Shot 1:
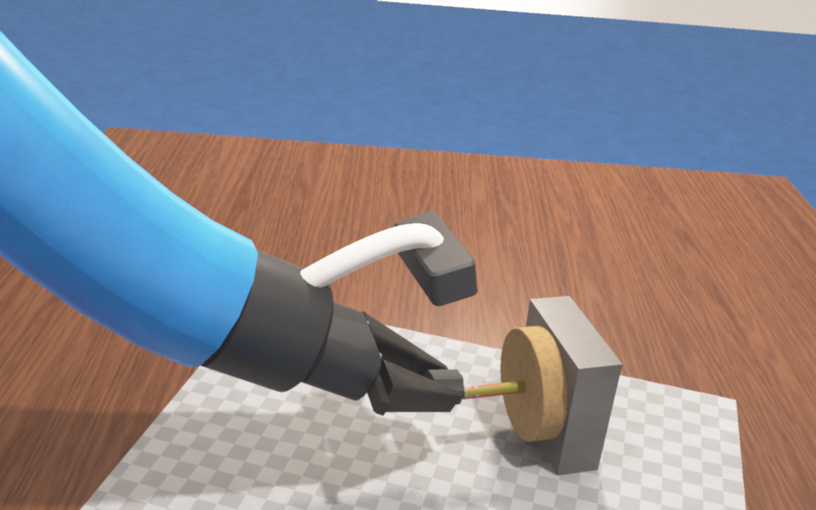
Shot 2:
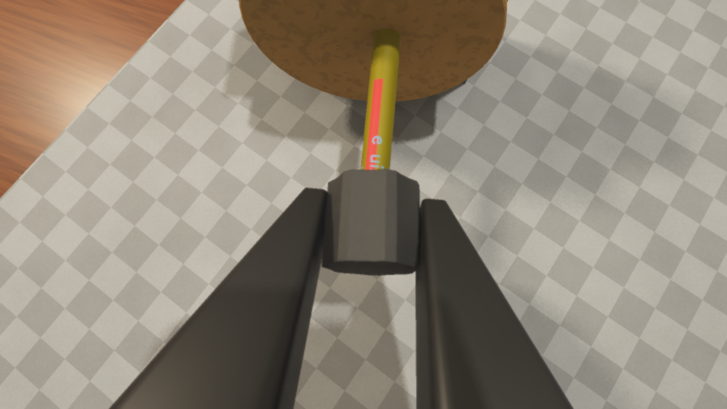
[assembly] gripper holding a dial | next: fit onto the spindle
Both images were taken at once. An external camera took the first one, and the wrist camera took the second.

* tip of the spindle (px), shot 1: (462, 393)
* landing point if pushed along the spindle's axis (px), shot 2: (375, 169)
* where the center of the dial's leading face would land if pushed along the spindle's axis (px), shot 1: (463, 386)
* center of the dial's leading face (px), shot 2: (373, 186)
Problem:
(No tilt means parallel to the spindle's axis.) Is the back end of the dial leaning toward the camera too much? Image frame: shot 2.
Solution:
Yes
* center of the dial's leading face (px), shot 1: (457, 387)
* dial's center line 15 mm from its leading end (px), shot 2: (371, 246)
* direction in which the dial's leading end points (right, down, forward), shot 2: [0.04, -0.94, 0.33]
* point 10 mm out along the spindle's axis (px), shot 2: (371, 213)
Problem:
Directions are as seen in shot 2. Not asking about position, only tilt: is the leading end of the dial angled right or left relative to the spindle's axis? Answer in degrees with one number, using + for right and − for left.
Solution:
-3.3
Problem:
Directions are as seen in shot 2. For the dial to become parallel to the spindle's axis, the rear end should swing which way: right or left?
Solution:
left
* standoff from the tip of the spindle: 4 mm
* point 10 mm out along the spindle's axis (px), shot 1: (447, 395)
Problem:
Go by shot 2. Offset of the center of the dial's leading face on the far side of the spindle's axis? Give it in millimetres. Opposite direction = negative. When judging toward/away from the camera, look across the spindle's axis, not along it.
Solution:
-6
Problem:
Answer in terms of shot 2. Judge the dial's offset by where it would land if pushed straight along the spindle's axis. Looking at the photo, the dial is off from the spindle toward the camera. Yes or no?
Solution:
Yes
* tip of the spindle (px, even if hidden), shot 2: (374, 176)
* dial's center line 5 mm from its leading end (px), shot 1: (450, 387)
